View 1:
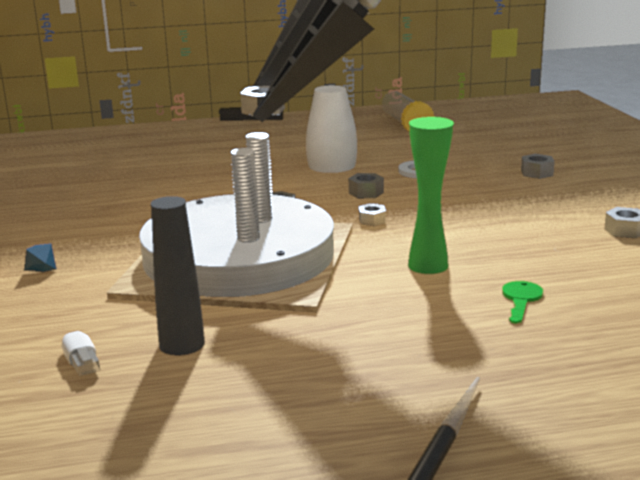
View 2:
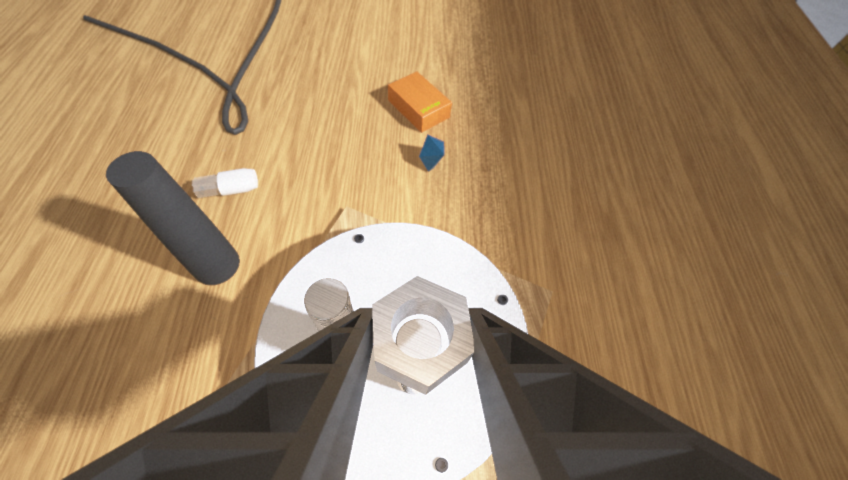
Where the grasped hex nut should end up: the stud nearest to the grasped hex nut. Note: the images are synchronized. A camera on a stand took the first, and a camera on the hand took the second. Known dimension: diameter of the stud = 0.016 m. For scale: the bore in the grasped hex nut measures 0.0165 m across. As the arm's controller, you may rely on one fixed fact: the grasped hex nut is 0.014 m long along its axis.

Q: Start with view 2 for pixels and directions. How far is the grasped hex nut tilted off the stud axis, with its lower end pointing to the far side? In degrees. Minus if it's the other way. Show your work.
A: If it were straight, the grasped hex nut would be seen about 16° from end-on
It's seen about 16° from end-on
Its top leans 16 - 16 = 0°
Answer: 0
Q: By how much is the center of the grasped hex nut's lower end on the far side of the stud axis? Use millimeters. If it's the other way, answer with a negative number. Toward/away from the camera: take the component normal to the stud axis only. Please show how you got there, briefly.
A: View 2: lower end at [420, 341], stud at [418, 340]
View 1: lower end at [263, 111], stud at [257, 135]
Let g be the gap along the axis, d the offset away from view 2's camera, and s the offset to the right in view 2
s ≈ 0.5 mm
In view 2 it looks -0.2 mm out along the axis: 0.28 g + 0.96 d - 0.01 s = -0.2
In view 1 it looks 16.2 mm out along the axis: 0.96 g + 0.28 s = 16.2
Solving: g = 16.7 mm, d = -5.1 mm
Answer: -5.1
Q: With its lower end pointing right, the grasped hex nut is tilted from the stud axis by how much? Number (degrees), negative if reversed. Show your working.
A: Lower end at [420, 341]
10 mm back along its center line: [421, 331]
If it were straight, that would be at [421, 331]
The difference has a component of 0.0 px left
At about 3.72 px/mm, that's 0.0 / 3.72 = 0.0 mm
Its top leans asin(0.0 / 10) = 0° that way
Answer: 0
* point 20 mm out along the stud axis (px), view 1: [255, 106]
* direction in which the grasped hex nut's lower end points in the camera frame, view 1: [0.03, 0.92, 0.39]
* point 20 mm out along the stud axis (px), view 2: [421, 321]
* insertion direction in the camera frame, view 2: [-0.05, 0.50, 0.86]
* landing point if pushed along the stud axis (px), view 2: [417, 355]
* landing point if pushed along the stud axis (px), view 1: [264, 135]
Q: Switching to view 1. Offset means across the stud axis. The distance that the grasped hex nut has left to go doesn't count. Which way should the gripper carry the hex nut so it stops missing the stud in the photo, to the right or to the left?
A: It should carry it to the left.
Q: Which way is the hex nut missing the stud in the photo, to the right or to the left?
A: It's missing it to the right.
